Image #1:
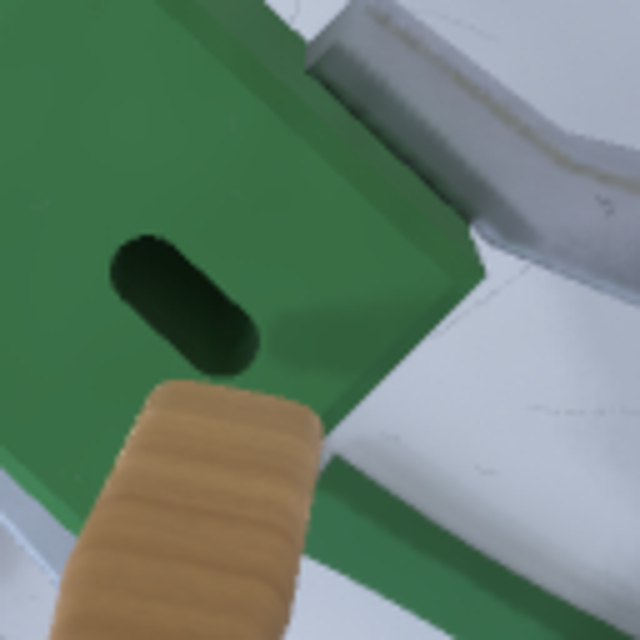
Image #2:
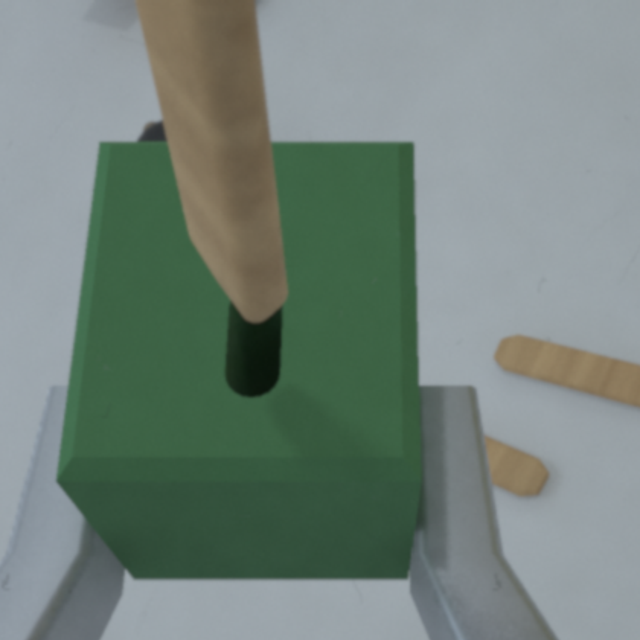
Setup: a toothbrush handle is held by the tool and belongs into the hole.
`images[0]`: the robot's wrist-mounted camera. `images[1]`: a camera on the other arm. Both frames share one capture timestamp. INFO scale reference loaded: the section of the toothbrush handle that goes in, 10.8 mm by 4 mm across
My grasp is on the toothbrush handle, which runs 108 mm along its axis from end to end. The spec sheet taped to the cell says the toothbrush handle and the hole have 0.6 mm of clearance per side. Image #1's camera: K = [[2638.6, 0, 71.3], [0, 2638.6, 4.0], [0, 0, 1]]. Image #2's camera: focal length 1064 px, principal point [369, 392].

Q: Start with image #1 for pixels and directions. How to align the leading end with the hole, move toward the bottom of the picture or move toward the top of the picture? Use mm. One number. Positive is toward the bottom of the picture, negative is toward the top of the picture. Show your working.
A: Leading end at [239, 408], hole at [184, 307]
Gap along the axis ≈ 16.6 mm
Pushed straight in, it lands at [240, 340]
Its miss has a component of 32.3 px toward the bottom of the picture
Scale that way ≈ 14.31 px/mm
Offset = 32.3 / 14.31 = 2.3 mm
Answer: -2.3

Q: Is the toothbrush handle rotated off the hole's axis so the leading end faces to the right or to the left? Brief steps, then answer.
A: Leading end at [239, 408]
30 mm back along its center line: [196, 535]
If it were straight, that would be at [236, 574]
The difference has a component of 40.3 px to the left
At about 19.74 px/mm, that's 40.3 / 19.74 = 2.0 mm
Its back end leans asin(2.0 / 30) = 4° that way, so its leading end points to the right
Answer: Right

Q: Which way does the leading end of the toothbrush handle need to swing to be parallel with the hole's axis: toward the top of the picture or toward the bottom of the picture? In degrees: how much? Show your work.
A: Leading end at [239, 408]
30 mm back along its center line: [196, 535]
If it were straight, that would be at [236, 574]
The difference has a component of 37.3 px toward the top of the picture
At about 19.01 px/mm, that's 37.3 / 19.01 = 2.0 mm
Its back end leans asin(2.0 / 30) = 4° that way, so its leading end points toward the bottom of the picture
Answer: 4° up

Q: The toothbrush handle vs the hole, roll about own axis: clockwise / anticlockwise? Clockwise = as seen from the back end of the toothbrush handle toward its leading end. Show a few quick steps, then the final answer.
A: Across its leading end, its midline runs from [188, 398] to [290, 418]
Matched to the hole, that would run from [201, 372] to [276, 444]
So it's rolled about 34° anticlockwise
Answer: Anticlockwise

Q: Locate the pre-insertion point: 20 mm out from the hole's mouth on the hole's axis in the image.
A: [176, 387]

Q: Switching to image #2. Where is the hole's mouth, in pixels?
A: [254, 339]

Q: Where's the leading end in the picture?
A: [243, 291]

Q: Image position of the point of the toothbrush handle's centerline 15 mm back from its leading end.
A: [220, 161]

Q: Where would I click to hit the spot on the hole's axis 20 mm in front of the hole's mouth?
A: [229, 221]

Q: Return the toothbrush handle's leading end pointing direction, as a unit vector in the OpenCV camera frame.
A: [0.00, 0.50, 0.87]

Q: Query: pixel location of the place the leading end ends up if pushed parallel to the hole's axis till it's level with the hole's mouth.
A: [262, 380]
